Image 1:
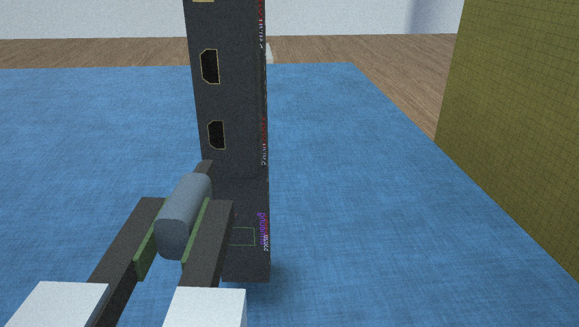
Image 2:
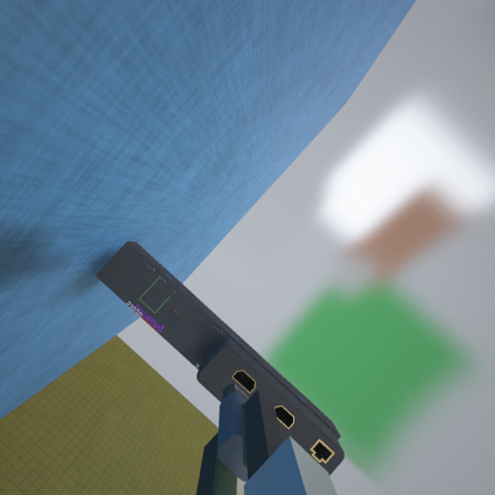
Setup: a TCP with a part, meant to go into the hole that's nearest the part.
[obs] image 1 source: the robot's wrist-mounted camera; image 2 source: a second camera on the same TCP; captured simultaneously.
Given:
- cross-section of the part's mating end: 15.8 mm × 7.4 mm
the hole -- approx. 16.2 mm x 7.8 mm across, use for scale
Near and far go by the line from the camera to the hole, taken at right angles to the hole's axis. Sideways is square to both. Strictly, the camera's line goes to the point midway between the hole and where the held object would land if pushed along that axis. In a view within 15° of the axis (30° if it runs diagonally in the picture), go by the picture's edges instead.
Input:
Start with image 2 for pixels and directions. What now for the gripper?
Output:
Tilt the part's back end 2 degrees left, pivoting on its tip. Shift the part 5.4 mm right and 5.2 mm away from the camera. Then guide it straight in.
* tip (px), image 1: x=206, y=173
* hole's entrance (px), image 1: x=216, y=135
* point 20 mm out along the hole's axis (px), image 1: x=208, y=152
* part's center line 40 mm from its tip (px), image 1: x=180, y=225
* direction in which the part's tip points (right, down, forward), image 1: [0.05, -0.46, 0.89]
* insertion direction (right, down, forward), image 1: [0.02, -0.49, 0.87]
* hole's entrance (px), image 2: x=245, y=380
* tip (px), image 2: x=236, y=394
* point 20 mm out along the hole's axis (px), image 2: x=246, y=395
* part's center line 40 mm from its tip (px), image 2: x=240, y=443
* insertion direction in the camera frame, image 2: [-0.03, 0.02, 1.00]
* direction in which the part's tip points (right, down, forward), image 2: [-0.07, 0.02, 1.00]
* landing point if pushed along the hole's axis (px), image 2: x=236, y=373
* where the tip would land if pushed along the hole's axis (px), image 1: x=217, y=147

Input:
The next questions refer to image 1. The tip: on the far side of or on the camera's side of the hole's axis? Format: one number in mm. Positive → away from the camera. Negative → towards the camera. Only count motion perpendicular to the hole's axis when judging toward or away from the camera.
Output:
6.7

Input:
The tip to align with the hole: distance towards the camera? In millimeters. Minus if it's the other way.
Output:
6.7
